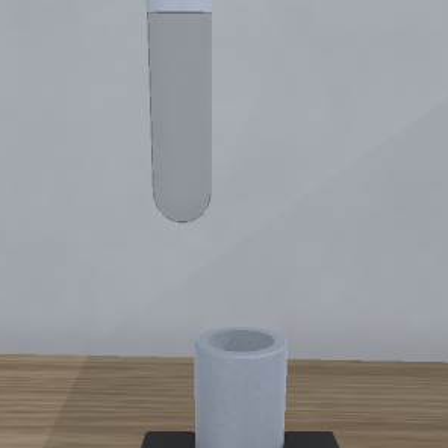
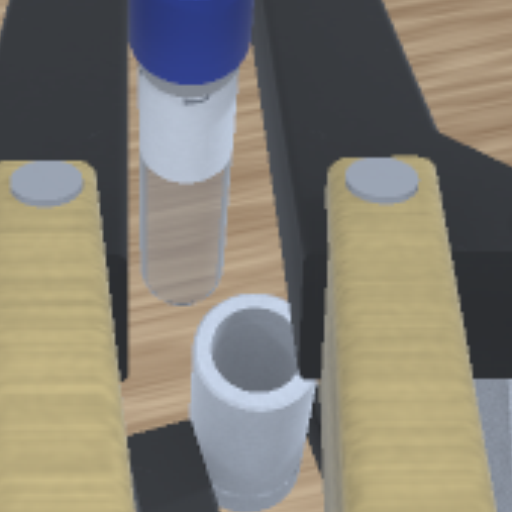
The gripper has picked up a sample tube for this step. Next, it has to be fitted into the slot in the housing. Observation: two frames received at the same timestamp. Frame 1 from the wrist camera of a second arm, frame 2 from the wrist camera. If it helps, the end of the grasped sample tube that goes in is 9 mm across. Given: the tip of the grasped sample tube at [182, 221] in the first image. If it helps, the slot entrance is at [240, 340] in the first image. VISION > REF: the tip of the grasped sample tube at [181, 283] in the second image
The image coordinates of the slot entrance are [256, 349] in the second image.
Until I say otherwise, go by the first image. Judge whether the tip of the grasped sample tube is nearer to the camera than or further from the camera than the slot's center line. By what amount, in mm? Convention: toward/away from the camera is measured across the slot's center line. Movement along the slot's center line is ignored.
2 mm further
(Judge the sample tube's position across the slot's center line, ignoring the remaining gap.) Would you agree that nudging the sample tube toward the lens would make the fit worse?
No
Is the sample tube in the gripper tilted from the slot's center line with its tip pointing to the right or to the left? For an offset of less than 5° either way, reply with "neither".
neither
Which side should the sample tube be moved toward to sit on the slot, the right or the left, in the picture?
right
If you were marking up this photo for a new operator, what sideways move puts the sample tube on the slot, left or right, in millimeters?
Right, 9 mm
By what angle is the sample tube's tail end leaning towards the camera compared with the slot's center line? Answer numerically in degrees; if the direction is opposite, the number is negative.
0
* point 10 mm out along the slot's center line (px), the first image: [241, 280]
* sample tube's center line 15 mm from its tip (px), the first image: [180, 118]
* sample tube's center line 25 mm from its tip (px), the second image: [185, 163]
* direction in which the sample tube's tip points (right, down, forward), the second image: [0.01, 0.62, 0.79]
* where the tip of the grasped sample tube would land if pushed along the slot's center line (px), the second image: [178, 357]
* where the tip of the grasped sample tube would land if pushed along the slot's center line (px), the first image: [184, 337]
